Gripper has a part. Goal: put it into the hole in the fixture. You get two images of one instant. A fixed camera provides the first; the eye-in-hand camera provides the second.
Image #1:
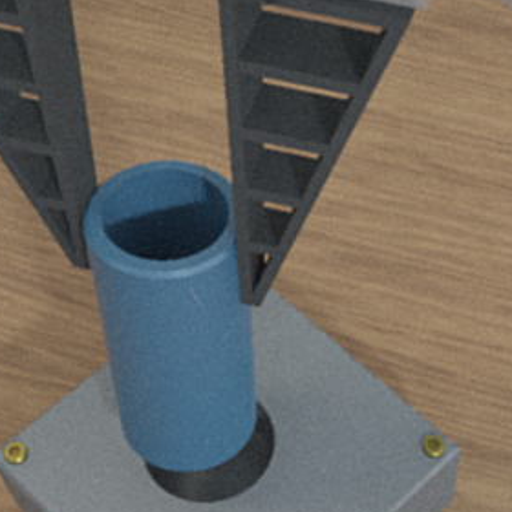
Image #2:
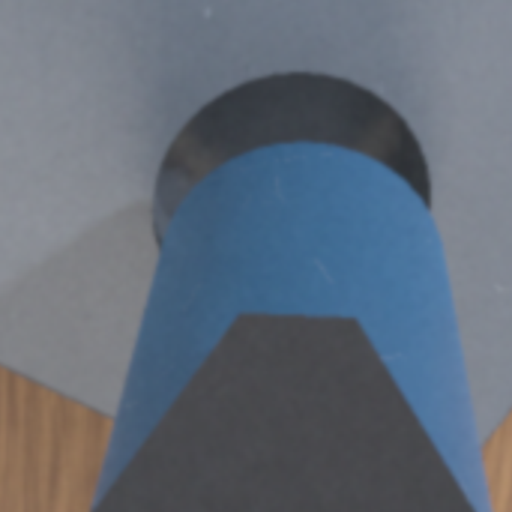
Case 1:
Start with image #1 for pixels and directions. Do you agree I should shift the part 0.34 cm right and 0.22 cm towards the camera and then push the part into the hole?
Not yet. Swing the part's rear end 4.3° left and 6.5° towards the camera, pivoting on its tip. Then make that move, and slide it straight in.
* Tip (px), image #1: [189, 415]
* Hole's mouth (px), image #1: [208, 441]
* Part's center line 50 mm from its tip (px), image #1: [174, 291]
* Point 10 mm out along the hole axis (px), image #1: [204, 425]
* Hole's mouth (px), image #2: [291, 209]
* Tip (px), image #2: [300, 280]
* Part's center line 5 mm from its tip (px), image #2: [300, 297]
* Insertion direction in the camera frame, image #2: [-0.04, -0.48, 0.87]
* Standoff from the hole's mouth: 1.35 cm
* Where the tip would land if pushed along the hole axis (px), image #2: [288, 237]
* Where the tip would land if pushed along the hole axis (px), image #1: [194, 437]

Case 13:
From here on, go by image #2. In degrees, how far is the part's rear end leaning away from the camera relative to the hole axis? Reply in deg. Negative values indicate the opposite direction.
-2.8
